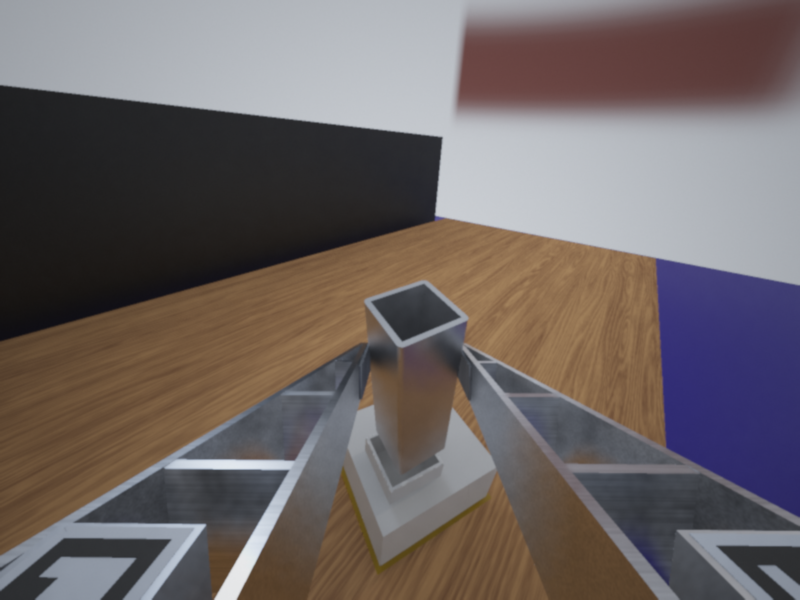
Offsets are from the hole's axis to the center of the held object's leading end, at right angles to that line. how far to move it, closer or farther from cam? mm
farther, 3.2 mm

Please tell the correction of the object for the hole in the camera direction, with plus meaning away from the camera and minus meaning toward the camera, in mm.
+3.2 mm

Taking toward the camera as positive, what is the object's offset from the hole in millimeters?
3.2 mm

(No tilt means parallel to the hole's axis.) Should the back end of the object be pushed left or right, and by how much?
Right, 3°

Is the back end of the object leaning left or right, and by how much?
Left, 3°

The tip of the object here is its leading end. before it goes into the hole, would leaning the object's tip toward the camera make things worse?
no

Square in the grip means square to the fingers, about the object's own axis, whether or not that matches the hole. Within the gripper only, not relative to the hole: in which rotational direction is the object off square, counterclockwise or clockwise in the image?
Counterclockwise

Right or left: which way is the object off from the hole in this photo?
It's off to the right.

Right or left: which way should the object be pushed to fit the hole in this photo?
It should be pushed to the left.

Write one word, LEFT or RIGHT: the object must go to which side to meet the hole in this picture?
LEFT
